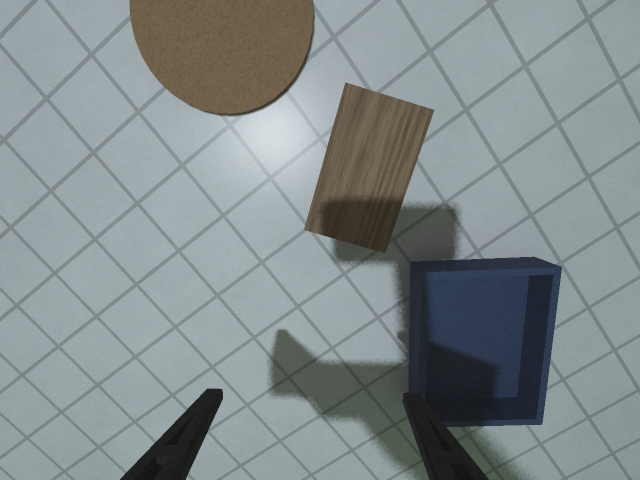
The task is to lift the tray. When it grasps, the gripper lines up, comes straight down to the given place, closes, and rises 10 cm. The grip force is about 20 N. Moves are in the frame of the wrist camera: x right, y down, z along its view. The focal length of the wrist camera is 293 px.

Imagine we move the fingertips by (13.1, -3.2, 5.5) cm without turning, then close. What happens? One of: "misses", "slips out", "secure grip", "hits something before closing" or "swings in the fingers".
secure grip
